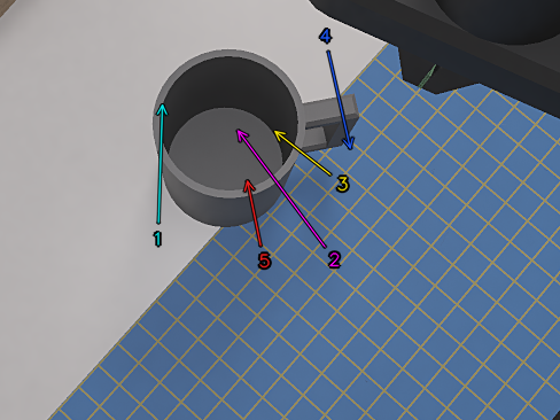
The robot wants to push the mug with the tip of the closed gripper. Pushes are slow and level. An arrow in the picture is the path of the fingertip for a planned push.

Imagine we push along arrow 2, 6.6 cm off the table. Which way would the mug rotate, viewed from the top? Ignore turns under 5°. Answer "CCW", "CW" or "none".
none

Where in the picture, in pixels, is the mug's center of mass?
(238, 145)
